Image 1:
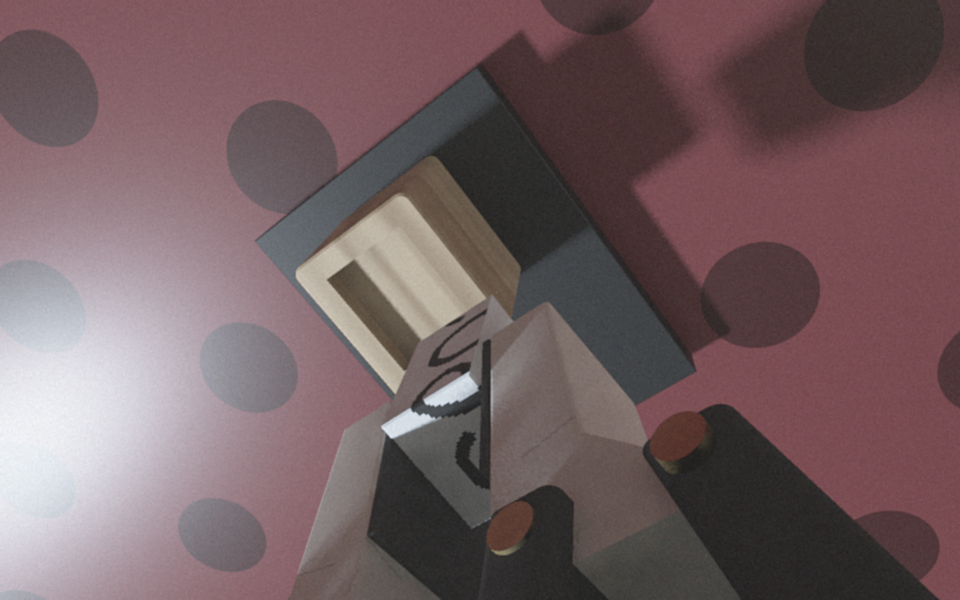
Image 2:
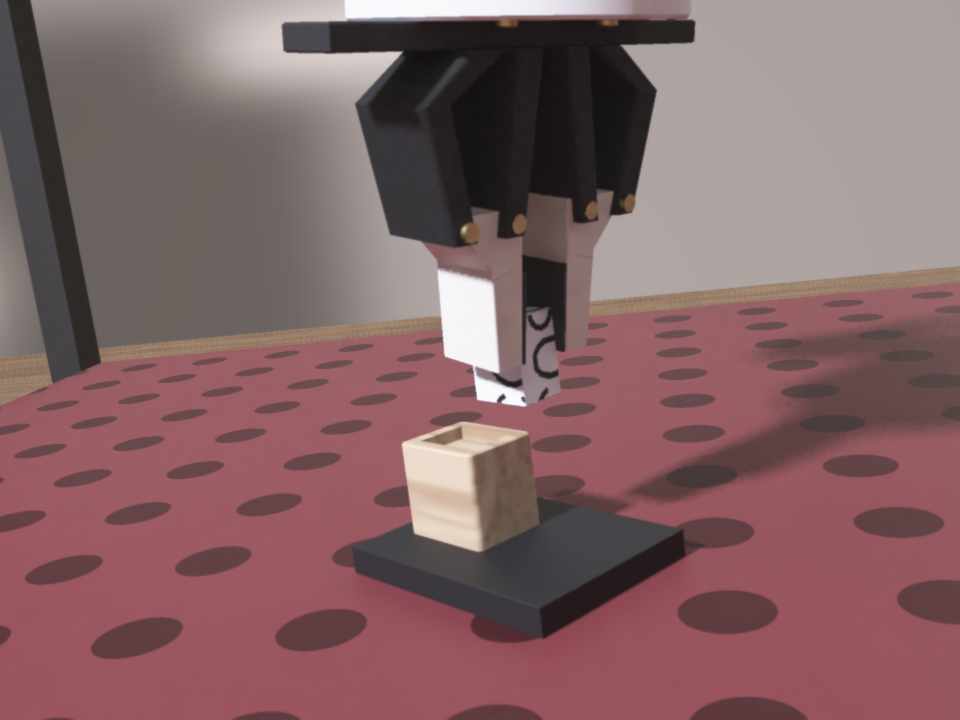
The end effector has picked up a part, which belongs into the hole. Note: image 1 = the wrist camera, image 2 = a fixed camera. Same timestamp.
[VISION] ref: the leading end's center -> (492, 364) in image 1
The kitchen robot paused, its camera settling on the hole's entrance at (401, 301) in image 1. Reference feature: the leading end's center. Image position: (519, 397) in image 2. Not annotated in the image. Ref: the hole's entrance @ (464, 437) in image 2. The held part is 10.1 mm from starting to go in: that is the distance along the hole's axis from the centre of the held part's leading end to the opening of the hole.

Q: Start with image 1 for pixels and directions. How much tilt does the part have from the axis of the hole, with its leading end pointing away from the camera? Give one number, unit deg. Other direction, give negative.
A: -1
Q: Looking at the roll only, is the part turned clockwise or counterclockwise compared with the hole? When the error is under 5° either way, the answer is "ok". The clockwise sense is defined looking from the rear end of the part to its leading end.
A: ok
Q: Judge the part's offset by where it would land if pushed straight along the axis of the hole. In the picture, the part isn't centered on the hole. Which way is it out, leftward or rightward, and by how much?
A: Rightward, 16 mm
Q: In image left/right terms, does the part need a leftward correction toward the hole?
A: Yes
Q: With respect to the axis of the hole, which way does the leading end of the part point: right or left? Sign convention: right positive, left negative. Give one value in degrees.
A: 1
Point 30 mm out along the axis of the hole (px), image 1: (350, 397)
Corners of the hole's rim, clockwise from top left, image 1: (326, 279), (399, 225), (477, 323), (404, 371)
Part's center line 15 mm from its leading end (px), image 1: (478, 419)
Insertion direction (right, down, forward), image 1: [0.11, -0.38, 0.92]
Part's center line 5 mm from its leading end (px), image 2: (516, 378)
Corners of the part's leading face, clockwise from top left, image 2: (477, 400), (513, 387), (561, 393), (525, 407)
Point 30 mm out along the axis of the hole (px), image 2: (451, 327)
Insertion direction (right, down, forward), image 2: [0.12, 0.97, 0.19]
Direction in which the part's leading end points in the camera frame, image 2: [0.13, 0.97, 0.21]
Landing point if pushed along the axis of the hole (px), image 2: (523, 434)
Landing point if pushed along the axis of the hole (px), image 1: (498, 334)
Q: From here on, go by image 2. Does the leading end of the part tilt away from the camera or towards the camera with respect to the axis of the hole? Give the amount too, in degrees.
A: 1° away
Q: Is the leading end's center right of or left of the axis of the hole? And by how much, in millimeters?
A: 16 mm right
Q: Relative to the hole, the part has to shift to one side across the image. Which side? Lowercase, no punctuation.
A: left
